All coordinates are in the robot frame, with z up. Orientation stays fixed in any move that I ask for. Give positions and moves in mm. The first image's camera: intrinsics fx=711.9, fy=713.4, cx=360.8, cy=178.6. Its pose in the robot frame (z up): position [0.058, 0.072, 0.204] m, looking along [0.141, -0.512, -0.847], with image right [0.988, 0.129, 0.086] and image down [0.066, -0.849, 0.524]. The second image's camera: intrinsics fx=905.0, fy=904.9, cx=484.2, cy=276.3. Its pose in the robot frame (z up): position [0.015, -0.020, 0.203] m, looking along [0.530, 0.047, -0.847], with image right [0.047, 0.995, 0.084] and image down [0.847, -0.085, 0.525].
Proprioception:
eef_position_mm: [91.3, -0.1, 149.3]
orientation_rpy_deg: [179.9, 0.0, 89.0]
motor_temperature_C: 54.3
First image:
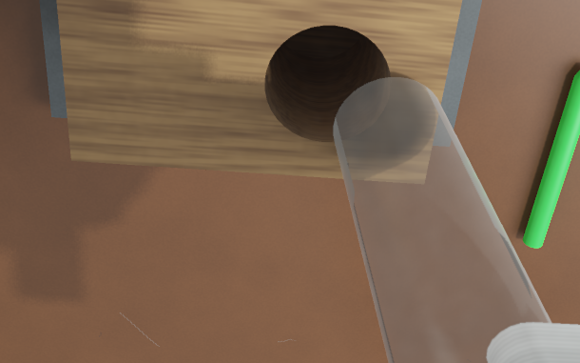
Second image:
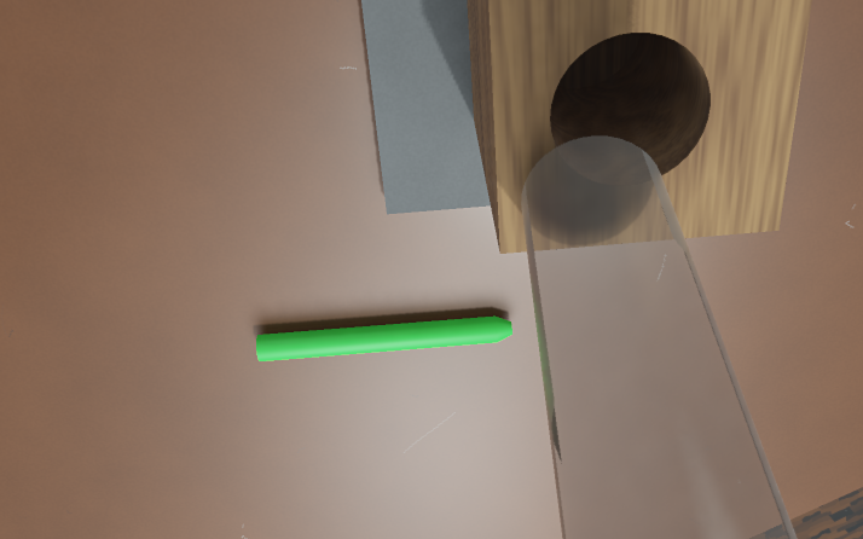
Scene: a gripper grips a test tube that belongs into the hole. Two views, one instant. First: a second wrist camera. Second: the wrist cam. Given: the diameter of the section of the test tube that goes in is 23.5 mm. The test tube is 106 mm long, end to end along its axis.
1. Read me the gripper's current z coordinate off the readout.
149.3 mm

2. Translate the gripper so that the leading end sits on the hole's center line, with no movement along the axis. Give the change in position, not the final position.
[-13.2, 6.6, 0.0]
